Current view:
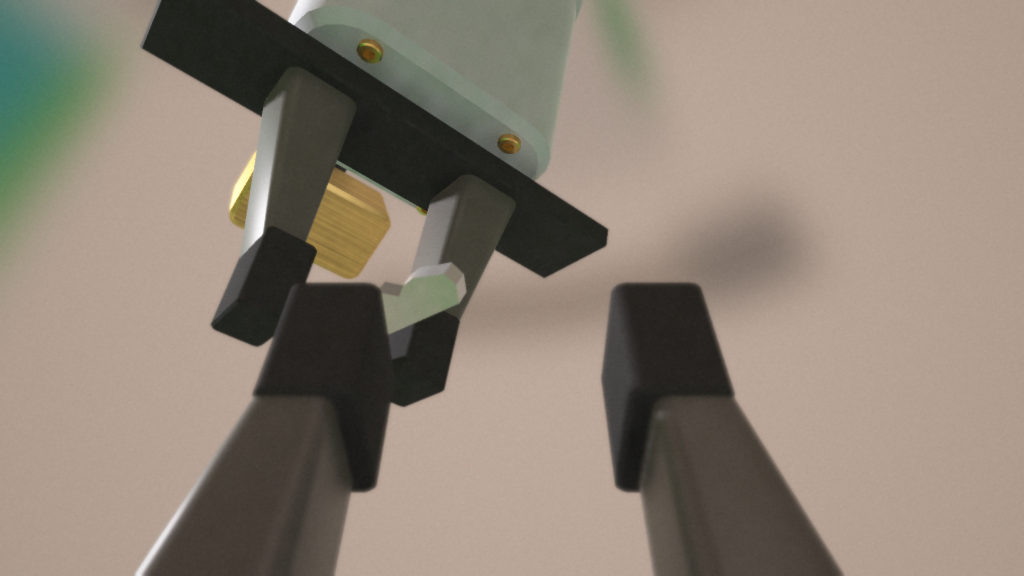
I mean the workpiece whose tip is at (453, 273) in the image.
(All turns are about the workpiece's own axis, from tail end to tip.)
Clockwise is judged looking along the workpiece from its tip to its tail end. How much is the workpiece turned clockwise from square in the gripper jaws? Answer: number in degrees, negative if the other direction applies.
17
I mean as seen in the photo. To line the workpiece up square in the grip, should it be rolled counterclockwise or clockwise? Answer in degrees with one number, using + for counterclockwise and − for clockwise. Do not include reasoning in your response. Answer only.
17
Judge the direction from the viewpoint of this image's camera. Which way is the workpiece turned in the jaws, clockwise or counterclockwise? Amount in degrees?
clockwise, 17 degrees
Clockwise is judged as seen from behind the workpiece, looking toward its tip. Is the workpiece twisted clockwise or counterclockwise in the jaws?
counterclockwise
